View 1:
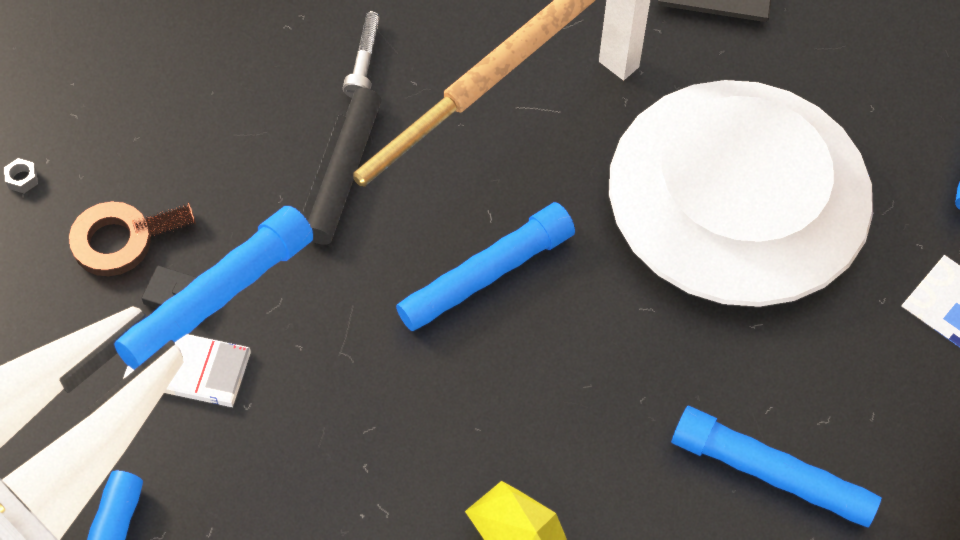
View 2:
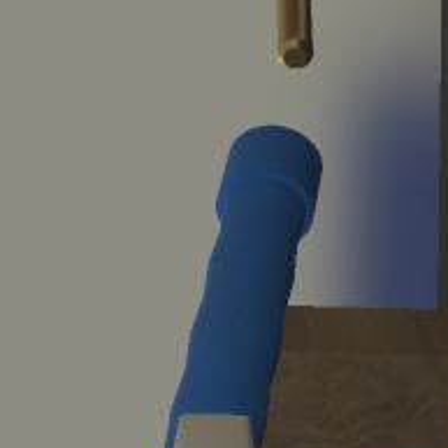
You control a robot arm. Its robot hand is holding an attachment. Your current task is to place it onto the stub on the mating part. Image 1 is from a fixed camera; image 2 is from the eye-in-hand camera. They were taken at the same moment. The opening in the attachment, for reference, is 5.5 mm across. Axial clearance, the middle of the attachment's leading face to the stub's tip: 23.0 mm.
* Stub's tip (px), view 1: (357, 181)
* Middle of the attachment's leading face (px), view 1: (298, 223)
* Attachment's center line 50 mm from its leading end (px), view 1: (165, 326)
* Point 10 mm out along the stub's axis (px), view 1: (332, 201)
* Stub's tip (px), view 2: (295, 57)
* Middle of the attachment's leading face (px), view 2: (275, 163)
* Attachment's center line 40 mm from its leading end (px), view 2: (226, 384)
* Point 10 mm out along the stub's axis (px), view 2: (296, 101)
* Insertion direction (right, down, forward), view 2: [0.04, -0.77, 0.63]
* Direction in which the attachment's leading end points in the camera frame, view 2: [0.19, -0.73, 0.65]
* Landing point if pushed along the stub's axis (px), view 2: (273, 57)
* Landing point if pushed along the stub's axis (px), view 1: (356, 175)
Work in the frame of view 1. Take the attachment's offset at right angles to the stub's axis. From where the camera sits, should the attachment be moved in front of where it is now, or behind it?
behind
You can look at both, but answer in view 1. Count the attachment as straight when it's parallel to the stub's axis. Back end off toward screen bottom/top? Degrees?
Toward screen top, 2°
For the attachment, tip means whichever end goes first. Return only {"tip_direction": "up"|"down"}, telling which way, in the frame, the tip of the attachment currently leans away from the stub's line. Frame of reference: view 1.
{"tip_direction": "down"}
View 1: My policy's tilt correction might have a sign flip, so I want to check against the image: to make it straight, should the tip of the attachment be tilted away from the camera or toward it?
The tip should be tilted toward the camera.
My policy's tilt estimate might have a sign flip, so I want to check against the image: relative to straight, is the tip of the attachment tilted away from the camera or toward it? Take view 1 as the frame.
The tip is tilted away from the camera.
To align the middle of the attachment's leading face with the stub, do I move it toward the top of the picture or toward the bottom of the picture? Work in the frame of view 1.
Down
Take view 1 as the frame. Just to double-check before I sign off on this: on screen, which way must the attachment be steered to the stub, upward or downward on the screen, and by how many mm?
Downward, 1.5 mm
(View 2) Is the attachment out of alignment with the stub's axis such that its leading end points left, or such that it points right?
Right
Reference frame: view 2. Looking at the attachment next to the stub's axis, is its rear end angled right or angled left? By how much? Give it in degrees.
Left, 8 degrees
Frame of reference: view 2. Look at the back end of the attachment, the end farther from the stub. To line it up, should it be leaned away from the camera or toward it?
Away
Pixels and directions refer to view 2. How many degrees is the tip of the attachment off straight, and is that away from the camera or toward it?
3°, away from the camera
